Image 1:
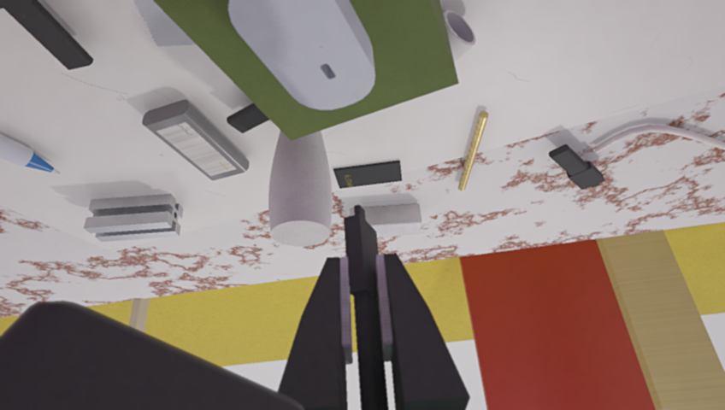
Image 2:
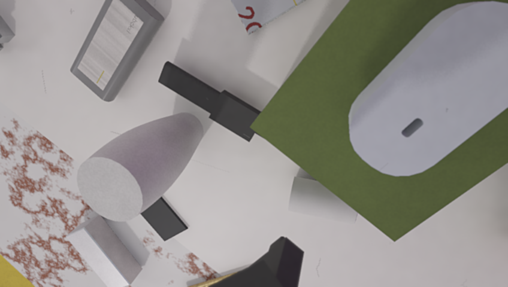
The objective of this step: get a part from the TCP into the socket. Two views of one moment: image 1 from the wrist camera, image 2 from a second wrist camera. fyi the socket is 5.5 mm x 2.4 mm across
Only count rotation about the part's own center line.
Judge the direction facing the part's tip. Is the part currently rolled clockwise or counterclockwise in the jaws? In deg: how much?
Clockwise, 20.3°
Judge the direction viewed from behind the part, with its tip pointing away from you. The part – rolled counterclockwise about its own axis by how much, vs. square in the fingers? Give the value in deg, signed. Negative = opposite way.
20.3
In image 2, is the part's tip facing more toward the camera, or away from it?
Away
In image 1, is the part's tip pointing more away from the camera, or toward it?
Away
